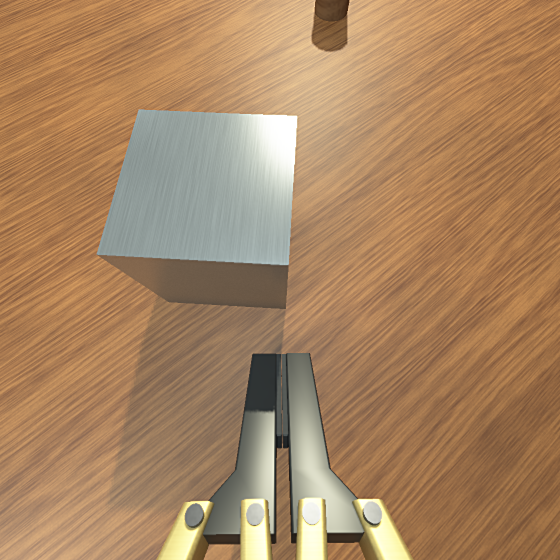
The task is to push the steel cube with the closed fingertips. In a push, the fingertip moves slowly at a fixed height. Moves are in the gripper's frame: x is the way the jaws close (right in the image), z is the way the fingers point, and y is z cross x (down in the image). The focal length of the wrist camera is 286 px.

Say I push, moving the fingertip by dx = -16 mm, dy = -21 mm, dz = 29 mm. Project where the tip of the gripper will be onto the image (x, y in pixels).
(244, 278)

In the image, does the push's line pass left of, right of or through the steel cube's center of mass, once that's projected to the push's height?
Through it

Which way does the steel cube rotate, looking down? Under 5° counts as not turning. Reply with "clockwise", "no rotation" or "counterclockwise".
no rotation

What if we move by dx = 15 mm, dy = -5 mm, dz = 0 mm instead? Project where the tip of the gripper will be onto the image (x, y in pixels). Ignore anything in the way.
(319, 352)

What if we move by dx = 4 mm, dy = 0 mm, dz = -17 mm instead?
(291, 398)
